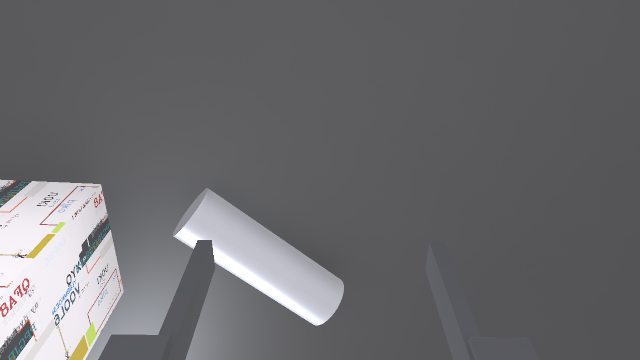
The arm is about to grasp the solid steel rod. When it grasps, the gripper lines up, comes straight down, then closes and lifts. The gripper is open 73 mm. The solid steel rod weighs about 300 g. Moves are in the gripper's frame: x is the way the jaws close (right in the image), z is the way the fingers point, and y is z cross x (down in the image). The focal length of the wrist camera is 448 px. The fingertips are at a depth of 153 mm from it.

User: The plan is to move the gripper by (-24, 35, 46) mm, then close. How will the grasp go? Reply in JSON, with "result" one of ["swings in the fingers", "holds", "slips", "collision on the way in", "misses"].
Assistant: {"result": "holds"}

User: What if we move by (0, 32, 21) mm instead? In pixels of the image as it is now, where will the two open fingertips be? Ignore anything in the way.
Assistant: (232, 284) and (407, 285)

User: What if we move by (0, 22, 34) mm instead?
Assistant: (236, 246) and (404, 247)
